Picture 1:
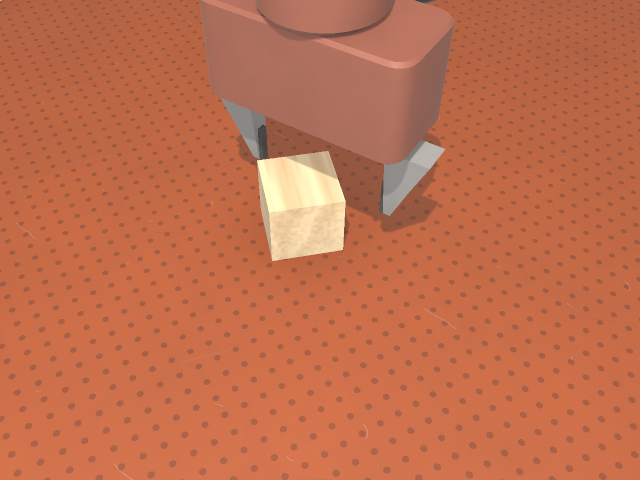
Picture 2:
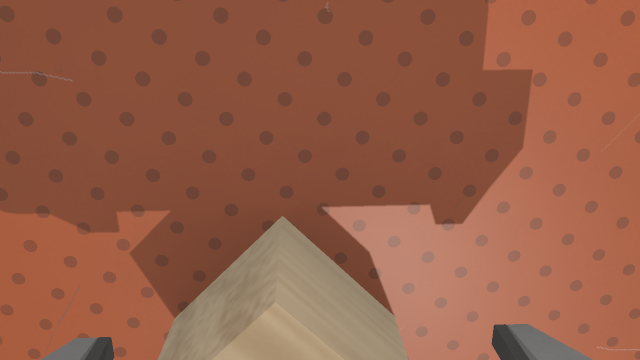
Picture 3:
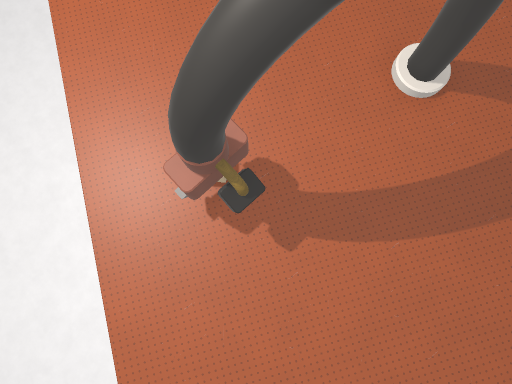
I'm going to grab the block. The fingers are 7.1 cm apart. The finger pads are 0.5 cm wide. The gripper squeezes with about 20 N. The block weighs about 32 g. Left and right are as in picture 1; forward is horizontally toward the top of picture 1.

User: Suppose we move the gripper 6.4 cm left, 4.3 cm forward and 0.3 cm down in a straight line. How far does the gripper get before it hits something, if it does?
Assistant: About 2.5 cm
